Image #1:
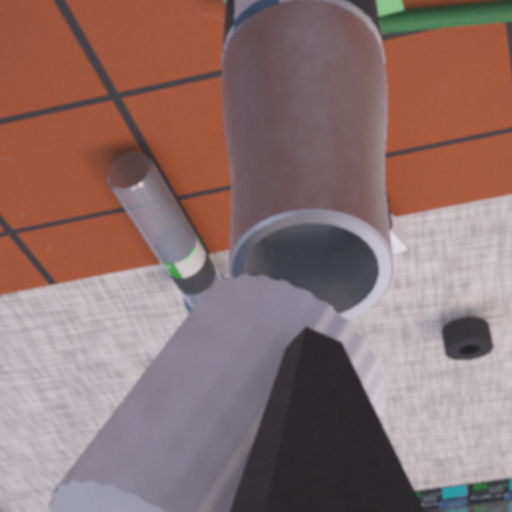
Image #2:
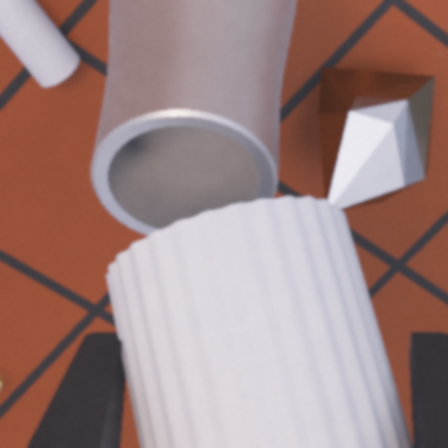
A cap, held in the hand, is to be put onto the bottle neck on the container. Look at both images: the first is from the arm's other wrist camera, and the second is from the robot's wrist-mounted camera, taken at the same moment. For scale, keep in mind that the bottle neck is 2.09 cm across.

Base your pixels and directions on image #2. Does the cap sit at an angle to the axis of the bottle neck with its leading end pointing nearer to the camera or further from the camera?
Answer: Nearer

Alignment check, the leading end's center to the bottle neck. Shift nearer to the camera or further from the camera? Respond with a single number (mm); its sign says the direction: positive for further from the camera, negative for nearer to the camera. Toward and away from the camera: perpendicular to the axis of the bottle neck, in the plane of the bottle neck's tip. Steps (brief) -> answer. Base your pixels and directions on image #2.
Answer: Image #2: leading end at (227, 247), bottle neck at (184, 181)
Image #1: leading end at (289, 356), bottle neck at (311, 272)
Let g be the gap along the axis, d the offset away from image #2's camera, and s the offset to the right in image #2
s ≈ 5.3 mm
In image #2 it looks 6.5 mm out along the axis: 0.72 g + 0.69 d - 0.02 s = 6.5
In image #1 it looks 9.9 mm out along the axis: 0.72 g - 0.46 d + 0.52 s = 9.9
Solving: g = 9.6 mm, d = -0.5 mm
So: 0.5

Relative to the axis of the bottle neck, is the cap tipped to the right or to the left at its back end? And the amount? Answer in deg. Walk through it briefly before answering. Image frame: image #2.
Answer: Leading end at (227, 247)
10 mm back along its center line: (250, 340)
If it were straight, that would be at (222, 325)
The difference has a component of 30.1 px to the right
At about 9.9 px/mm, that's 30.1 / 9.9 = 3.0 mm
Its back end leans asin(3.0 / 10) = 17° that way, so its leading end points to the left
So: 17 degrees right

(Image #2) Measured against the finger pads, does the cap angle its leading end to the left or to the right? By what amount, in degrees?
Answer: 15 degrees left
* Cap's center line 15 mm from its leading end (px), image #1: (228, 449)
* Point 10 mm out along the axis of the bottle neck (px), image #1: (313, 333)
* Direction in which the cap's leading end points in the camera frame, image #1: [0.47, -0.53, 0.70]
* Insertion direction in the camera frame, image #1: [0.00, -0.59, 0.81]
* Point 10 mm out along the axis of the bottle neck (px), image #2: (177, 251)
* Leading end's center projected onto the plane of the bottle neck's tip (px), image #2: (231, 181)
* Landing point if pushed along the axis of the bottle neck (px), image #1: (288, 297)

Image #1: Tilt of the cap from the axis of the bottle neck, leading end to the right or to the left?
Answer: Right
